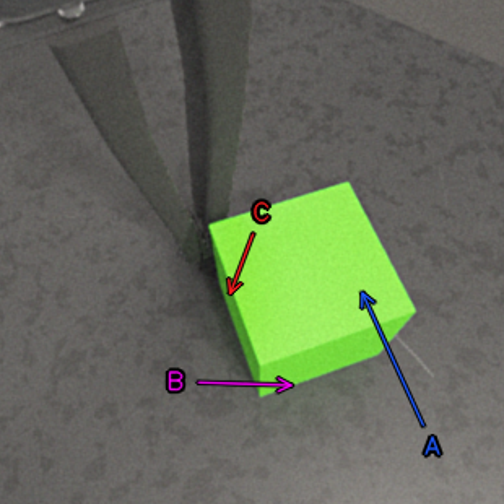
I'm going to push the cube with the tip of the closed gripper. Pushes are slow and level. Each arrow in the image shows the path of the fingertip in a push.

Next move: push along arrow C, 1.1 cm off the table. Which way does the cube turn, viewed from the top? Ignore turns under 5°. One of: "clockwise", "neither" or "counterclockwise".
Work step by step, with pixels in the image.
The push goes from [253, 233] to [230, 293].
In the image, it goes mostly down.
The center of mass is at [301, 295]. Projected to the push's height, it's at [298, 309].
The push's line passes left of the center of mass.
Pushing down, left of the center of mass, turns it counterclockwise.
Answer: counterclockwise
